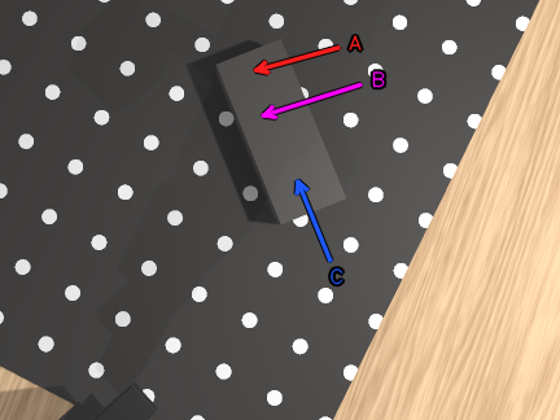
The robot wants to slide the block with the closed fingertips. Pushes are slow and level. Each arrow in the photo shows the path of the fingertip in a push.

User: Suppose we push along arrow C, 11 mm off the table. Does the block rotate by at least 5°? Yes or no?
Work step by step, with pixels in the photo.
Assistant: The push goes from [330, 260] to [298, 181].
In the photo, it goes mostly up.
The center of mass is at [279, 133].
The push's line passes through the center of mass.
Pushing up, through the center of mass, slides it with almost no turn.
Answer: No
